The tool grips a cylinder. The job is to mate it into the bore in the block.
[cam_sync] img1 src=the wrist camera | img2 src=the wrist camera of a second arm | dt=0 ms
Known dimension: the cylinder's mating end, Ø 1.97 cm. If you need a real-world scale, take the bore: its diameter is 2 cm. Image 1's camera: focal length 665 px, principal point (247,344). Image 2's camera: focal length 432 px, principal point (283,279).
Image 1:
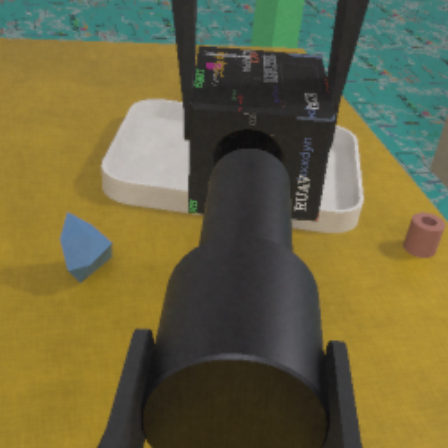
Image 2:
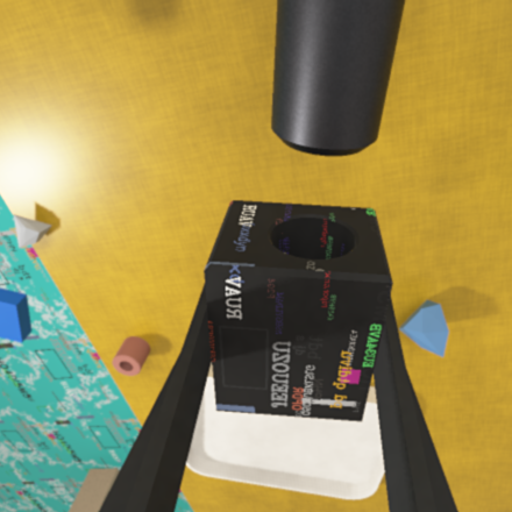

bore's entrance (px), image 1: (247,164)
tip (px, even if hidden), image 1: (249,183)
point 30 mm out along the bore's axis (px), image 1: (248,221)
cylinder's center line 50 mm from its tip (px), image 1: (242,305)
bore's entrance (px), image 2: (313,234)
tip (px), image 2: (323,140)
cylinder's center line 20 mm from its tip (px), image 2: (338,16)
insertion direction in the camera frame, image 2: [-0.03, 0.82, 0.58]
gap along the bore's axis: 24 mm
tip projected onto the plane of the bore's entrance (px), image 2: (313,251)
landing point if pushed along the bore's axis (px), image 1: (249,139)

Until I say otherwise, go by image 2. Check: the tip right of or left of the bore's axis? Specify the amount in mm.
0 mm

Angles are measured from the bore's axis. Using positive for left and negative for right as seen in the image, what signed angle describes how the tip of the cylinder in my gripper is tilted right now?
2.1°

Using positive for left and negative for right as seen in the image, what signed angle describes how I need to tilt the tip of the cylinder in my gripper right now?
-2.1°

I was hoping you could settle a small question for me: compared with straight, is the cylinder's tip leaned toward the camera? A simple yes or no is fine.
No

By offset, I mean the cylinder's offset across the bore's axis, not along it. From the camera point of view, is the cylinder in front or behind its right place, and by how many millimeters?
In front, 7 mm

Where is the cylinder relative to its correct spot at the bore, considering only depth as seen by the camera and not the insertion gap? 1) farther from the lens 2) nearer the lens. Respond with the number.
2
